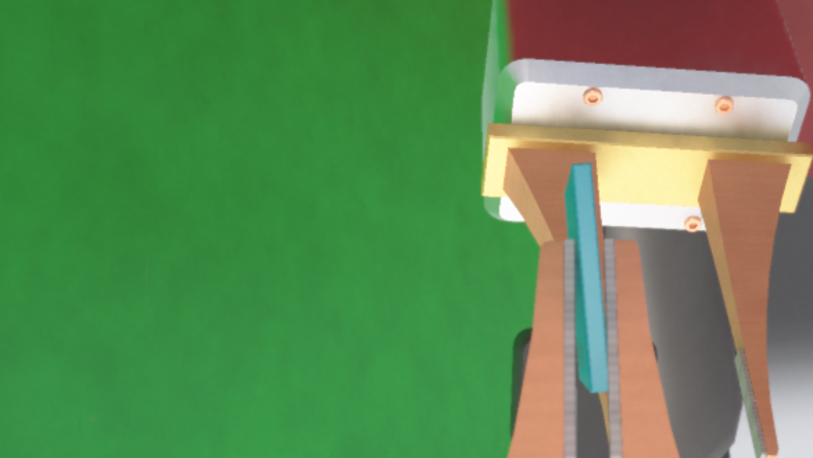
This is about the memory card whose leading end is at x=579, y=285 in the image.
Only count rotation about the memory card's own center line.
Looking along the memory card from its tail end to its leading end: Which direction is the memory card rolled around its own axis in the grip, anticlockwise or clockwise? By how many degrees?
4° anticlockwise

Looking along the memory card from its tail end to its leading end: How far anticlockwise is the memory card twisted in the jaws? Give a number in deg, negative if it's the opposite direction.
4
